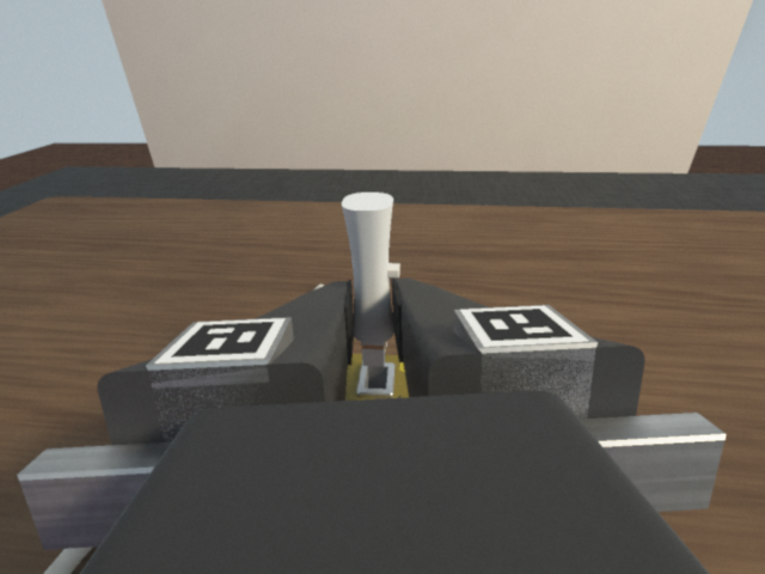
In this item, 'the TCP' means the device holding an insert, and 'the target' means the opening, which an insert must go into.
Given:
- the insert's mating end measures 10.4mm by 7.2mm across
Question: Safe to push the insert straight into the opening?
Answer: Yes. It's lined up and straight, so push it straight in.
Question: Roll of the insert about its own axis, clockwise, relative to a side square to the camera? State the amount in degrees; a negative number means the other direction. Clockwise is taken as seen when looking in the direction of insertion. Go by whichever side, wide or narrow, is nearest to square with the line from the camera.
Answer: 7
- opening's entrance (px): (376, 377)
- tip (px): (374, 356)
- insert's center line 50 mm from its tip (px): (368, 218)
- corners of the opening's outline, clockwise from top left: (367, 365), (388, 366), (386, 389), (363, 388)
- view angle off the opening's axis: 45°
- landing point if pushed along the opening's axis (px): (375, 377)
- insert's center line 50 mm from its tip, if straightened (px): (369, 218)
